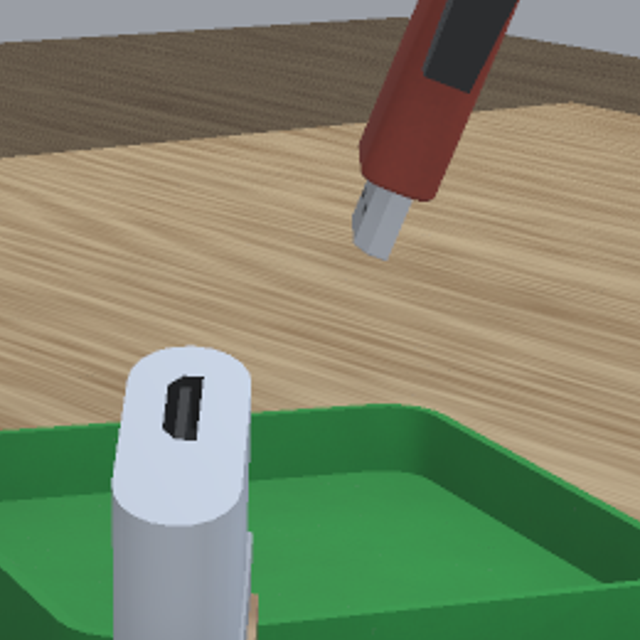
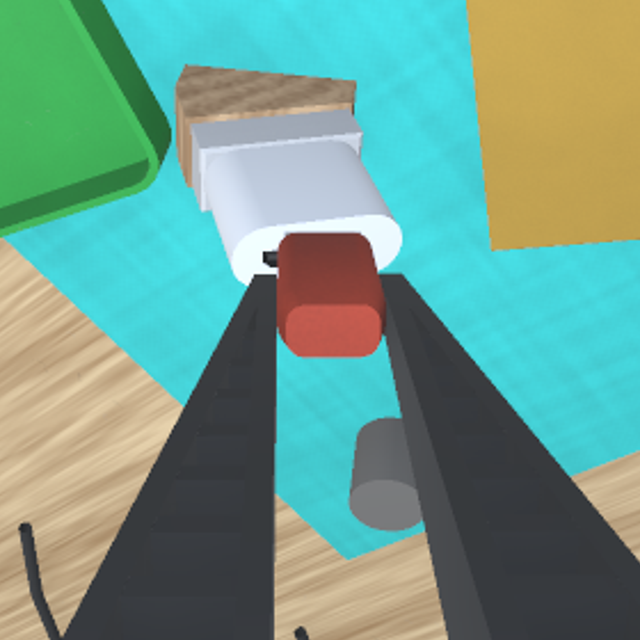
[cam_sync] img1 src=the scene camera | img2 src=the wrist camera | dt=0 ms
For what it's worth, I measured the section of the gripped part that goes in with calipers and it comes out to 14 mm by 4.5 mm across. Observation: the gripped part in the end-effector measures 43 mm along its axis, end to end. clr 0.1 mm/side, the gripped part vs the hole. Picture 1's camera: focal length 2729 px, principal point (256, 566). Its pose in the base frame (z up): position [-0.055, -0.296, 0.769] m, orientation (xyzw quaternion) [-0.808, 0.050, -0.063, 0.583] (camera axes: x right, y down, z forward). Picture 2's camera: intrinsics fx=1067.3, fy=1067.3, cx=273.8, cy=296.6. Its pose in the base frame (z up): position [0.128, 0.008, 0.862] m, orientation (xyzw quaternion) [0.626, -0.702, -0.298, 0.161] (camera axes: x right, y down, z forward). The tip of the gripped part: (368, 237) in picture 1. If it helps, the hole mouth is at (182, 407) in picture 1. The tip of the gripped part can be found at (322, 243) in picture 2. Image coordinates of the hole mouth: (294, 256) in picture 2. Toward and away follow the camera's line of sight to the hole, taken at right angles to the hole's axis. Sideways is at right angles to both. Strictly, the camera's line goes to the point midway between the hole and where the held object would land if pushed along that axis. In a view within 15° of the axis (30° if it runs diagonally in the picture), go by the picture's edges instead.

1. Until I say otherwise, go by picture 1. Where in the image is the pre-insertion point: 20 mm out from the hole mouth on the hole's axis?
(184, 283)
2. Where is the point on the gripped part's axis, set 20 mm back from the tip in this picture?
(427, 95)
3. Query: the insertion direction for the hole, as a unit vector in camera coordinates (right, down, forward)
[-0.03, 0.76, 0.65]
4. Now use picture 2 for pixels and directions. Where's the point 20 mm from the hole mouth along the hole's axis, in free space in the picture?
(318, 314)
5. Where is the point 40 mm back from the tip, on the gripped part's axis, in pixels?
(332, 322)
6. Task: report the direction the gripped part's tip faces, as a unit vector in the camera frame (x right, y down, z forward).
[0.01, -0.35, 0.94]
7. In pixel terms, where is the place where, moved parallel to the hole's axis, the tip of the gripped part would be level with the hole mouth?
(287, 167)
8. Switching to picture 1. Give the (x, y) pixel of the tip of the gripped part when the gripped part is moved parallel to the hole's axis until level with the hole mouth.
(357, 405)
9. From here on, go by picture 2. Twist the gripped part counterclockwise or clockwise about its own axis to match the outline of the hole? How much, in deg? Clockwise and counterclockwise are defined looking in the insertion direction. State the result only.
Counterclockwise, 0.1°
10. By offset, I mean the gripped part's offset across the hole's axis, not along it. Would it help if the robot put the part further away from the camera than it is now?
Yes
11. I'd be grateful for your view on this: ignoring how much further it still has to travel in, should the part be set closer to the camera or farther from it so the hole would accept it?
farther
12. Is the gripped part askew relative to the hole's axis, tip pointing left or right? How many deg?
Right, 6.0°
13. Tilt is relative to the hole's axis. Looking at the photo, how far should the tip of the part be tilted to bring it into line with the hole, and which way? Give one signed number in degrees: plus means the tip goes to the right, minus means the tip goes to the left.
-6.0°
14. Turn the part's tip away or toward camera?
toward
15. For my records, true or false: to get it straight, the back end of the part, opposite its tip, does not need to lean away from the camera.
False
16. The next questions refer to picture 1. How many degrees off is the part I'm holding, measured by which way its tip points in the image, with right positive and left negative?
-19.1°
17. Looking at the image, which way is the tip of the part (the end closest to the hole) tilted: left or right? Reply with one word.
left
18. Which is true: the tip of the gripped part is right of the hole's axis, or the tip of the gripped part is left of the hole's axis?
Right
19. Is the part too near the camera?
No
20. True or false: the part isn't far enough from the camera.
False
